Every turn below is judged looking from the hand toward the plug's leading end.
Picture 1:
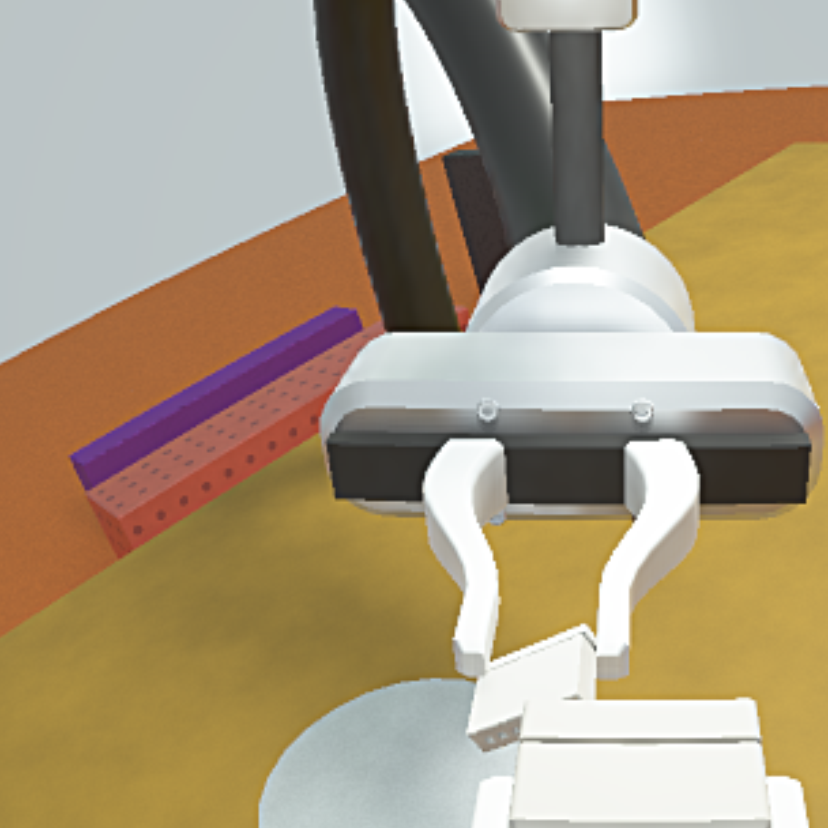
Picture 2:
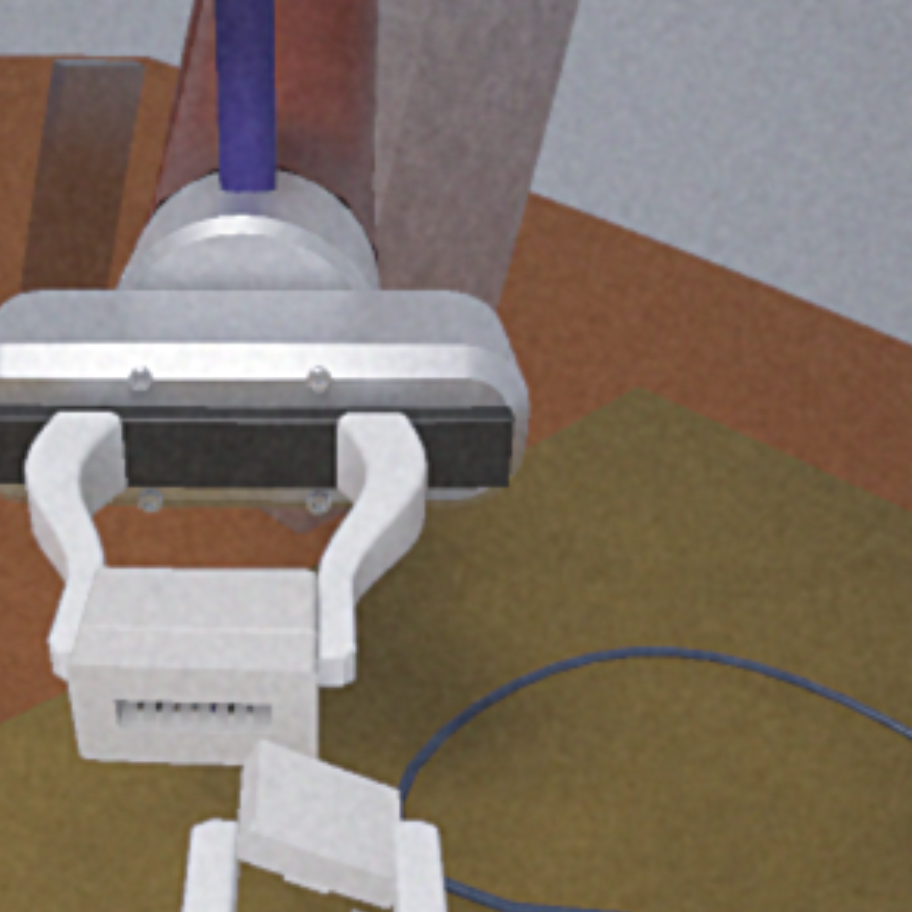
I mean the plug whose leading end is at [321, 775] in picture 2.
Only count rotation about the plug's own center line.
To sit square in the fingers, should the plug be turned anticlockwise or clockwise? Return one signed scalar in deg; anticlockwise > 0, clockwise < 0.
29
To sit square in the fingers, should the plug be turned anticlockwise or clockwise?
anticlockwise
